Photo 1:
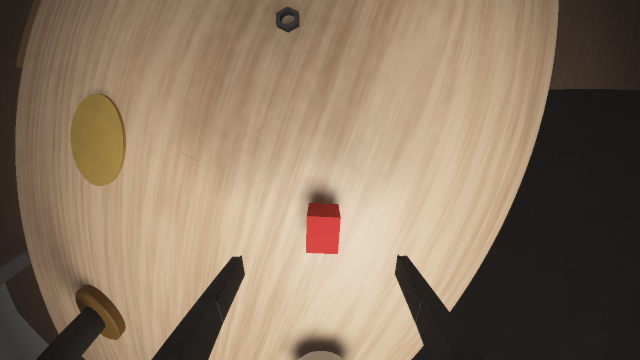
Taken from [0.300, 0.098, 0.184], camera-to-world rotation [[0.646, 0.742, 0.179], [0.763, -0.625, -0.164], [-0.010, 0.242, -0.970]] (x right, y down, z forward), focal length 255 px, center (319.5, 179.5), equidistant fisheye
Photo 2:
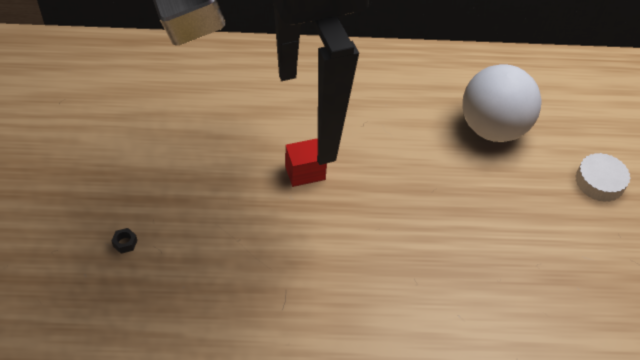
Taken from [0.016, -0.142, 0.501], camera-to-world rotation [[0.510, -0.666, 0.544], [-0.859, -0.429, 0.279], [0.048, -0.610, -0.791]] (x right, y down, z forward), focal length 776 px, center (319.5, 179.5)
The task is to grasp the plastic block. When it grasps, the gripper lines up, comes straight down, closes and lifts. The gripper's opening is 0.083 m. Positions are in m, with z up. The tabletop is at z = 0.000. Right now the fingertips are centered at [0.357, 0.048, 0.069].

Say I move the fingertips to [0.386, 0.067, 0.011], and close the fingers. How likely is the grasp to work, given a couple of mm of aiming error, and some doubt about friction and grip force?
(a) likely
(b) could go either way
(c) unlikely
b

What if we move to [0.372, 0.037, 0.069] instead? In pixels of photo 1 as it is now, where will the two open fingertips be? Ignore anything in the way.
[250, 292] and [393, 291]

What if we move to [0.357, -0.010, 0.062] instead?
[194, 298] and [315, 307]

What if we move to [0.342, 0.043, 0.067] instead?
[219, 249] and [371, 250]

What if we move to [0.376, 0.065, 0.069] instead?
[290, 273] and [436, 266]
